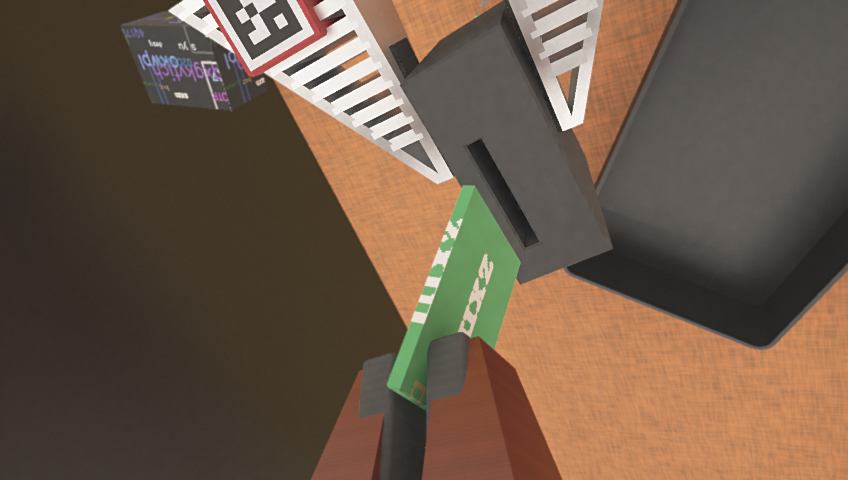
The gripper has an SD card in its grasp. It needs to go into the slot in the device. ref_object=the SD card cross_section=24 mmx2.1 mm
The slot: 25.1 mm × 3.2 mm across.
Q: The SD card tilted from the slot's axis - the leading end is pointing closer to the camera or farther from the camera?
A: Closer

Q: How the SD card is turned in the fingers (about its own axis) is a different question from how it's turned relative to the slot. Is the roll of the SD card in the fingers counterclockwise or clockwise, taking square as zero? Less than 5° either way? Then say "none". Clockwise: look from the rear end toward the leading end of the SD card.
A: Clockwise

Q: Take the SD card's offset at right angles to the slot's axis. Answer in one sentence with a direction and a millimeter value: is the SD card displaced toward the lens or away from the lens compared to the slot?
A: It is displaced 1.9 mm toward the lens.

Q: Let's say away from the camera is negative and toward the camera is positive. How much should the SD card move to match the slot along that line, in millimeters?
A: -1.9 mm

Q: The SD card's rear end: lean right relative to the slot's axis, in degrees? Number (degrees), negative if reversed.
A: -11.9

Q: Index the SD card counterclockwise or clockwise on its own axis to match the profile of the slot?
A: Counterclockwise

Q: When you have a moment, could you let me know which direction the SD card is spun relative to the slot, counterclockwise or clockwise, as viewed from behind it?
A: Clockwise
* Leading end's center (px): (494, 226)
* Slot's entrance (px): (504, 196)
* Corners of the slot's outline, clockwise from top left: (466, 146), (481, 139), (539, 242), (525, 248)
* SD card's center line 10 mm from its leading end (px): (477, 278)
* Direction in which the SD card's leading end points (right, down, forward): [0.34, -0.85, 0.39]
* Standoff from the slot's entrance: 16.6 mm
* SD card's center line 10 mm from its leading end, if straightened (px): (491, 257)
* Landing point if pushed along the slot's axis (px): (498, 187)
